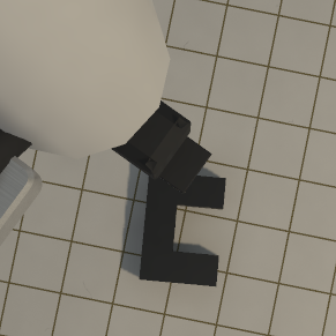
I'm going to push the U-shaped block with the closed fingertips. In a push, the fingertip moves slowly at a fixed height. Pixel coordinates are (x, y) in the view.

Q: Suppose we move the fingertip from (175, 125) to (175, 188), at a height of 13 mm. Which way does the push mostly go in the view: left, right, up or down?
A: down

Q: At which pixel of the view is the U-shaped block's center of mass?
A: (177, 228)

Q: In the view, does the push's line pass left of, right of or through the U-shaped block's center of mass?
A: Through it

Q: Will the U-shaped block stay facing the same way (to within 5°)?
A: Yes
